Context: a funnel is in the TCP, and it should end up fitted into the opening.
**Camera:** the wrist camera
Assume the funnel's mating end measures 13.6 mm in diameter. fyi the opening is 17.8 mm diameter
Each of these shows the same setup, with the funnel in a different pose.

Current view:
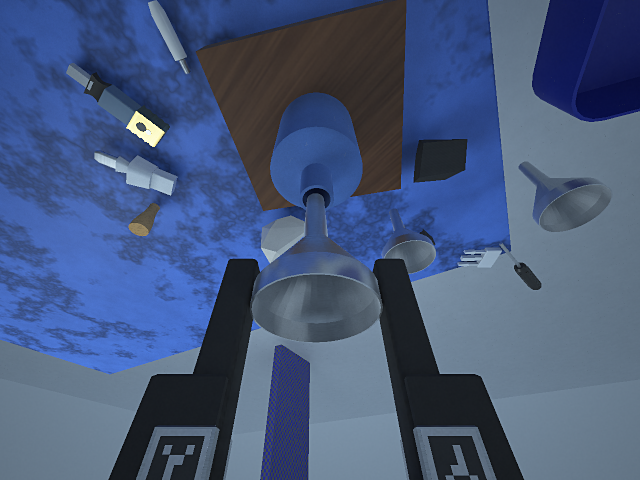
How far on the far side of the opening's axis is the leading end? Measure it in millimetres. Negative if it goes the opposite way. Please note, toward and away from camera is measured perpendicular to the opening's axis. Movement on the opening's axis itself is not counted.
0.3

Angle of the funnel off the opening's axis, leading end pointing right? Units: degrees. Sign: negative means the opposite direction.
-0.2
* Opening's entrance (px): x=316, y=199

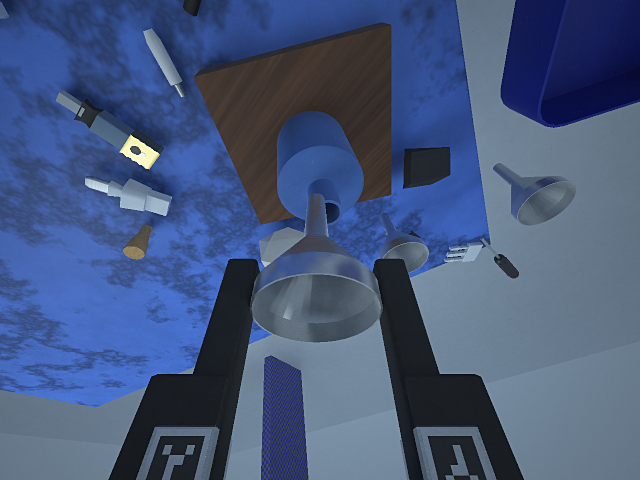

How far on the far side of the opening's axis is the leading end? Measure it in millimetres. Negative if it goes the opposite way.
-13.8

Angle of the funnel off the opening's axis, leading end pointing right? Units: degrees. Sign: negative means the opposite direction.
6.6
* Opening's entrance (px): x=327, y=213

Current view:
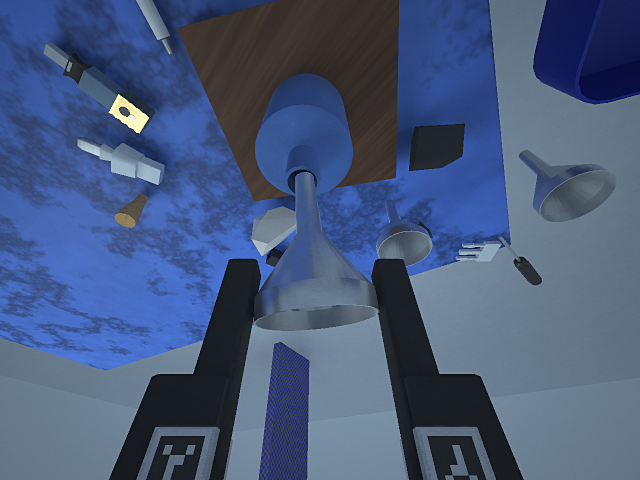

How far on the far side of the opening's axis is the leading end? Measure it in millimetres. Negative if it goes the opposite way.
-4.2

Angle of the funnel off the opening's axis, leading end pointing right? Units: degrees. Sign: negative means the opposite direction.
-6.9
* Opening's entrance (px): x=302, y=182

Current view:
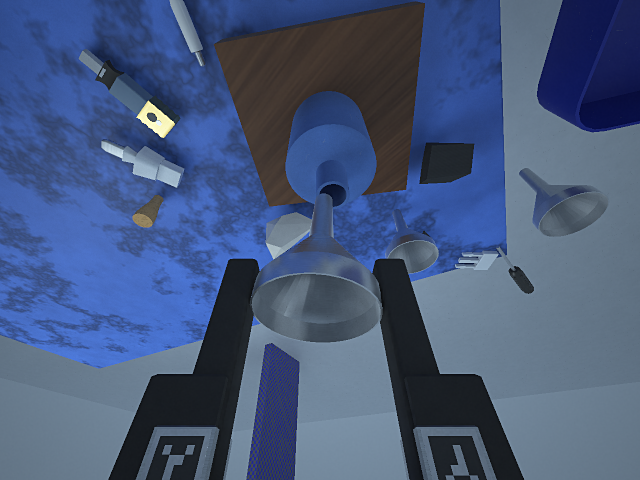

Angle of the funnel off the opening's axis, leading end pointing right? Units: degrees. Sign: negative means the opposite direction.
3.7
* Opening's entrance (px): x=332, y=195

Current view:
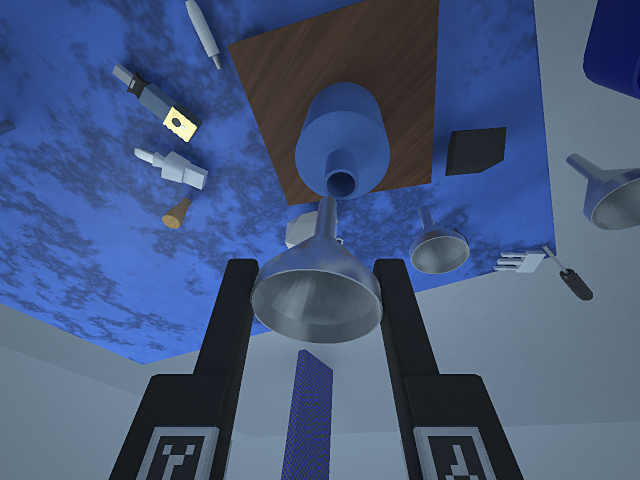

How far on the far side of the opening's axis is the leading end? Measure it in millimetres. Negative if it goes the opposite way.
11.6

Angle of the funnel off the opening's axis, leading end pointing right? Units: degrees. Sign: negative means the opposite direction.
0.9
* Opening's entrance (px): x=340, y=185

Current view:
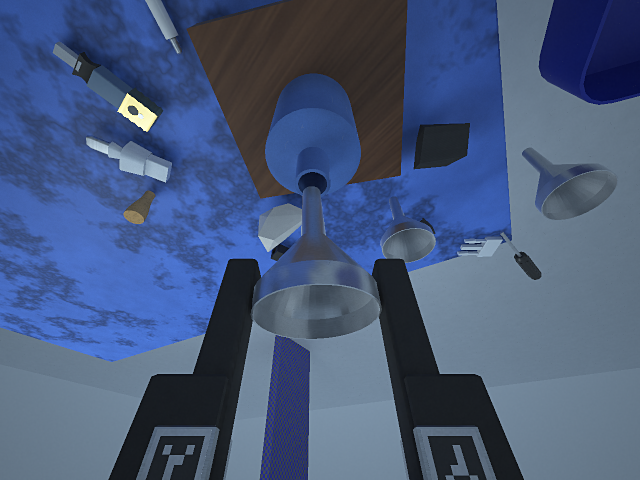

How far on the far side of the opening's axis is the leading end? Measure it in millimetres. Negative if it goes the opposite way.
4.4

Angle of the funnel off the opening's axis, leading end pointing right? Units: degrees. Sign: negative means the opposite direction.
-2.3
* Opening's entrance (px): x=312, y=184

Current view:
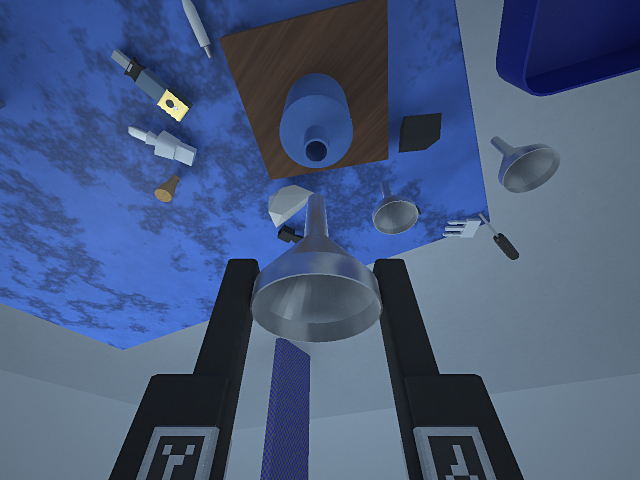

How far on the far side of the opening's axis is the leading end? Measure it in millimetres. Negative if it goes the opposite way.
0.0

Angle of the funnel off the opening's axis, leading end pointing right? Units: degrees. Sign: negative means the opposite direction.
0.0
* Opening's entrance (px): x=316, y=151

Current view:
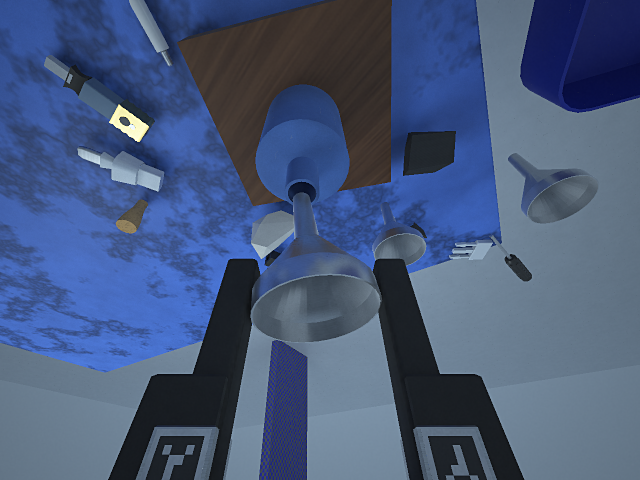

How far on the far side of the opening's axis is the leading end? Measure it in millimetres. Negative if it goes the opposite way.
3.2

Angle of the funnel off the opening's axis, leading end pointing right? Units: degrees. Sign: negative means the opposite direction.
-5.9
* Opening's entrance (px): x=302, y=193
